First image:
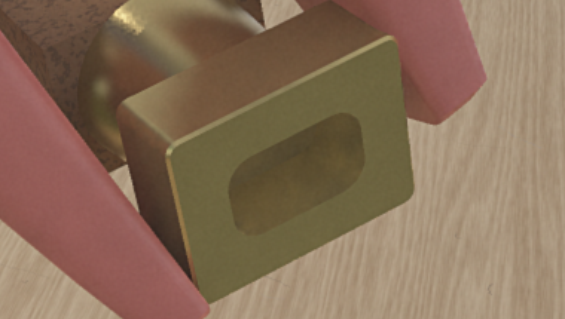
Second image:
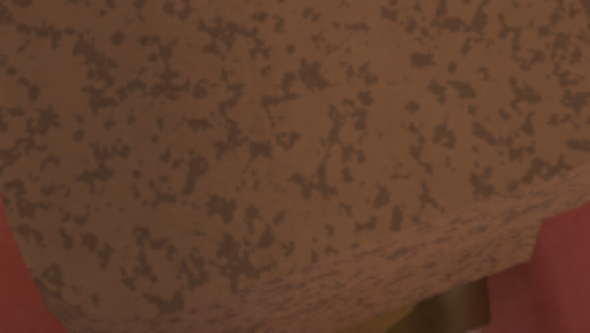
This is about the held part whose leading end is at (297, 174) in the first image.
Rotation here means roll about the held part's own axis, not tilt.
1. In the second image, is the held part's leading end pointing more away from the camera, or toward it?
Away
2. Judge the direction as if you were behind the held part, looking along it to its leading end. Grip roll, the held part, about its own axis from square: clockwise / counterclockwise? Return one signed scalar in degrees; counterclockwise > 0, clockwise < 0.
17
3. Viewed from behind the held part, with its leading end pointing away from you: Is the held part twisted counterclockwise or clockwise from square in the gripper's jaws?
Counterclockwise
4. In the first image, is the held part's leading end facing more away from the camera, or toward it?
Toward
